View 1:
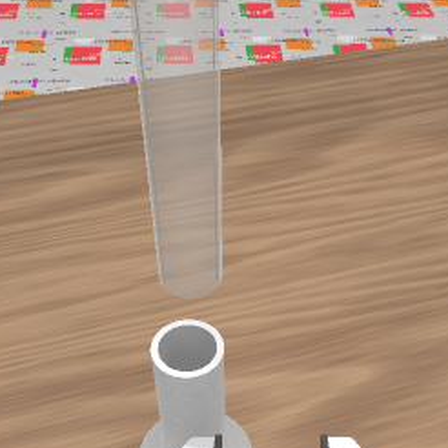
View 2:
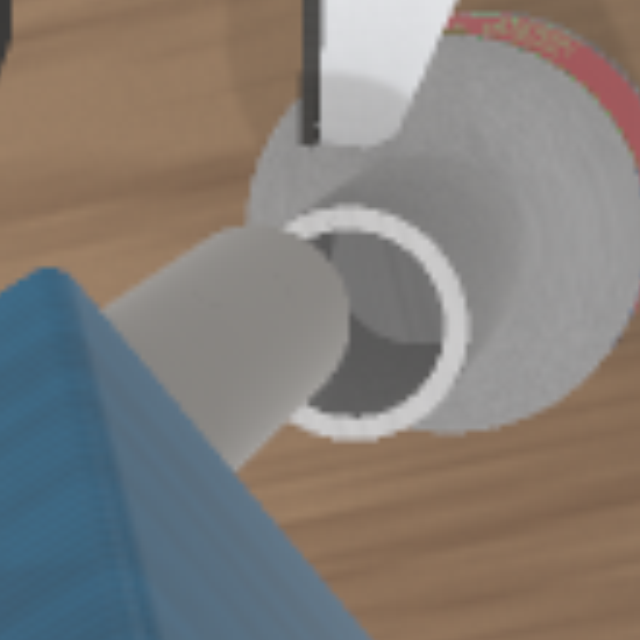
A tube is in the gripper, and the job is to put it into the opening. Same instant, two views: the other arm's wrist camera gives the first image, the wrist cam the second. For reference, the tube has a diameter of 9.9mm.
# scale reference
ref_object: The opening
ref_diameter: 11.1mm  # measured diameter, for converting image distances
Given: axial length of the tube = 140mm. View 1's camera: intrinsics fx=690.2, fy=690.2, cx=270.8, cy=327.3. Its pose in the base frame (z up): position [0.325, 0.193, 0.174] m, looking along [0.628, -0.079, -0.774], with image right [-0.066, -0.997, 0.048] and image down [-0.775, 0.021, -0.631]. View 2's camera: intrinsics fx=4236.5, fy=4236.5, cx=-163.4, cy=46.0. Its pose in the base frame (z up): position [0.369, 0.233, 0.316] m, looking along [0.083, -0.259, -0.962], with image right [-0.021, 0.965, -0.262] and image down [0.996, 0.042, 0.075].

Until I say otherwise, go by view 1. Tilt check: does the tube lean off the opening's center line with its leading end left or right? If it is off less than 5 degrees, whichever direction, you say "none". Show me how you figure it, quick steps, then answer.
Leading end at [190, 275]
30 mm back along its center line: [180, 109]
If it were straight, that would be at [180, 109]
The difference has a component of 0.0 px left
At about 8.05 px/mm, that's 0.0 / 8.05 = 0.0 mm
Its tail end leans asin(0.0 / 30) = 0° that way
So: none

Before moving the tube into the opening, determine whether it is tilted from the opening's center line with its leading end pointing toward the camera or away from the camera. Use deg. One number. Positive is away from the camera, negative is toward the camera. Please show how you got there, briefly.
If it were straight, the tube would be seen about 44° from end-on
It's seen about 44° from end-on
Its tail end leans 44 - 44 = 0°
So: 0

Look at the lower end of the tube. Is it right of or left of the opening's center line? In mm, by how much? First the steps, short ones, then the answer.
Leading end at [190, 275], opening at [187, 347]
Gap along the axis ≈ 23.5 mm
Pushed straight in, it lands at [196, 362]
Its miss has a component of 7.6 px right
Scale that way ≈ 5.4 px/mm
Offset = 7.6 / 5.4 = 1.4 mm
So: 1.4 mm right

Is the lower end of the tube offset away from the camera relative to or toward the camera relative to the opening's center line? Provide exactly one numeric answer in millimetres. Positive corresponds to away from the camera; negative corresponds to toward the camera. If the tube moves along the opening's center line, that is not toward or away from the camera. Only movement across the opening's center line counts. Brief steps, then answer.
Leading end at [190, 275], opening at [187, 347]
Gap along the axis ≈ 23.5 mm
Pushed straight in, it lands at [196, 362]
Its miss has a component of 15.5 px toward the camera
Scale that way ≈ 4.28 px/mm
Offset = 15.5 / 4.28 = 3.6 mm
So: -3.6

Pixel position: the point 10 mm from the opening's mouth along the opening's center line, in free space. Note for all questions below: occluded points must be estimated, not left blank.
[184, 313]

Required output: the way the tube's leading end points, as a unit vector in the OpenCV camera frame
[-0.05, 0.63, 0.77]

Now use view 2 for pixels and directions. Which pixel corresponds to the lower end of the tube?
[257, 317]

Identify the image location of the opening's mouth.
[350, 323]

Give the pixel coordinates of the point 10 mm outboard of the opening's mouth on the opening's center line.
[324, 348]

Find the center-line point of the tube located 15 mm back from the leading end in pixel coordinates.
[207, 358]

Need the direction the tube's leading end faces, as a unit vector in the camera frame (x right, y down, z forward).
[0.26, -0.07, 0.96]

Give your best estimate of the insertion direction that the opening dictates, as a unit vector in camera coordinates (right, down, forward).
[0.26, -0.07, 0.96]

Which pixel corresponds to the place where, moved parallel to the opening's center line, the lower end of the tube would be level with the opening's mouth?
[324, 262]
